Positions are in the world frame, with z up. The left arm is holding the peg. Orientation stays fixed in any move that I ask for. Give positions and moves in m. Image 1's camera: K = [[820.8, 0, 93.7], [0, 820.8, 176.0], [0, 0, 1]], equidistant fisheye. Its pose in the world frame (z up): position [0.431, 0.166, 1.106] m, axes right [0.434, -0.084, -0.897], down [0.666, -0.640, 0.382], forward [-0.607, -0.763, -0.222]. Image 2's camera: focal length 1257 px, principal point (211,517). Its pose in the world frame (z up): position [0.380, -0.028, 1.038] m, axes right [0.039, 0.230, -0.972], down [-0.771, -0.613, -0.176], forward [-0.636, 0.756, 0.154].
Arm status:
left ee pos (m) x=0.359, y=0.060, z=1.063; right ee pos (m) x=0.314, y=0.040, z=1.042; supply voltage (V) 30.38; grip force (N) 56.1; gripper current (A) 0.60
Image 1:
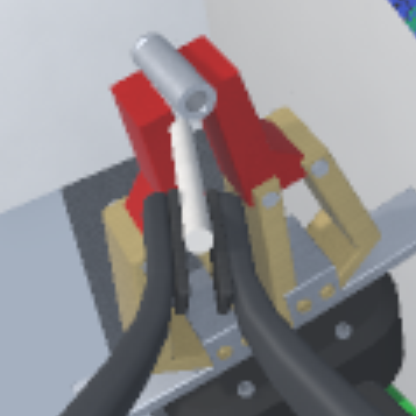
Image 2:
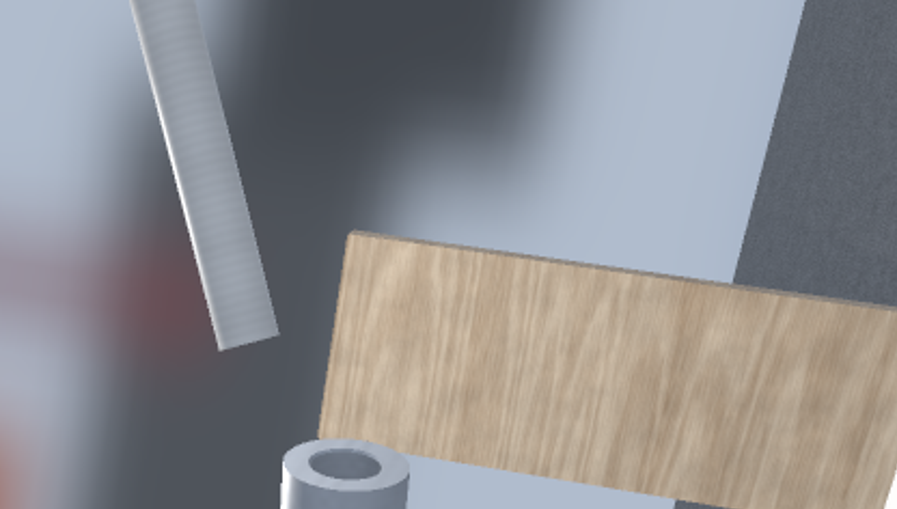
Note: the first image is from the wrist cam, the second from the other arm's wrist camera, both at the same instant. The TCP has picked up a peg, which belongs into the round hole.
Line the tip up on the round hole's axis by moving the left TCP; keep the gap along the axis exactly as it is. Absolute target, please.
x=0.360, y=0.059, z=1.056
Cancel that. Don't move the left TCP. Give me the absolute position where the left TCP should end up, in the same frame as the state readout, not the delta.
x=0.359, y=0.060, z=1.063
